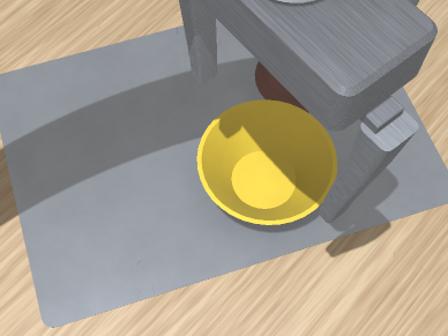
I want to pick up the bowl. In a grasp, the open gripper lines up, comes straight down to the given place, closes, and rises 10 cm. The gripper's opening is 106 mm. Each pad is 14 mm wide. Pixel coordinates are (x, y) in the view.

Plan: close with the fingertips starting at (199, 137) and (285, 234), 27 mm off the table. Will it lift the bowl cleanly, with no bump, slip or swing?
Yes.
